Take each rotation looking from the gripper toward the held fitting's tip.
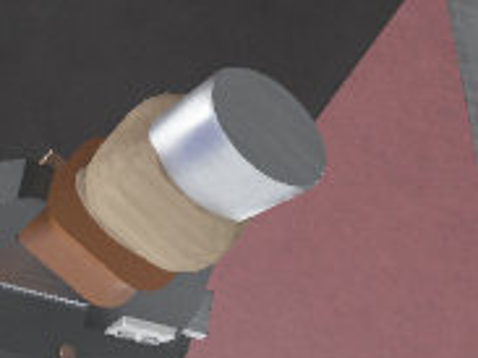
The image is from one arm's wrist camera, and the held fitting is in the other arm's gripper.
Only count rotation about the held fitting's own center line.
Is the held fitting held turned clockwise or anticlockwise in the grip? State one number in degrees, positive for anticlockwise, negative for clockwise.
26.4
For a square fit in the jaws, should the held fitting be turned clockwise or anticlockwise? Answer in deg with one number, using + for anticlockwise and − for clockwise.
-26.4
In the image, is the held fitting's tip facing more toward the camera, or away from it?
toward
